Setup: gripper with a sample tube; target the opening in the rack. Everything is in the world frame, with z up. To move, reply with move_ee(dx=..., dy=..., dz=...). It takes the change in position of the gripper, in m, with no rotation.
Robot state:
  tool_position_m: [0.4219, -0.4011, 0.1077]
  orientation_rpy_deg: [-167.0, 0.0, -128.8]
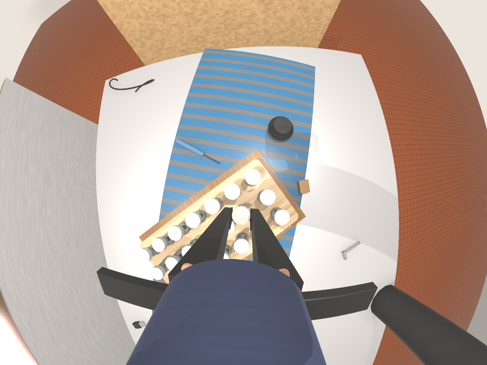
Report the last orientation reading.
[-167.0, 0.0, -128.8]
